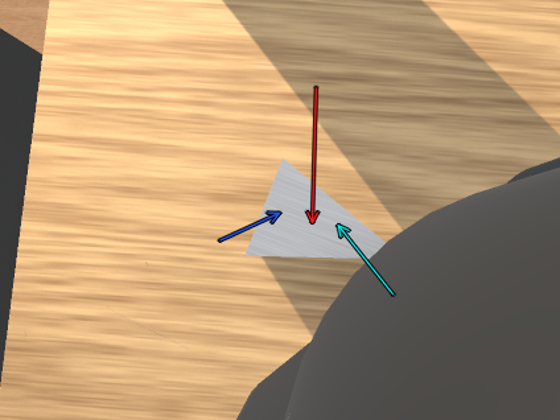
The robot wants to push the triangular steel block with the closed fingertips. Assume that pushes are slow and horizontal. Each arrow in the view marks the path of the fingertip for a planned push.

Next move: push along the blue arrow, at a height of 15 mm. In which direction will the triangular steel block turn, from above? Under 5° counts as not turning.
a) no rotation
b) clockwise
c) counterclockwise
b
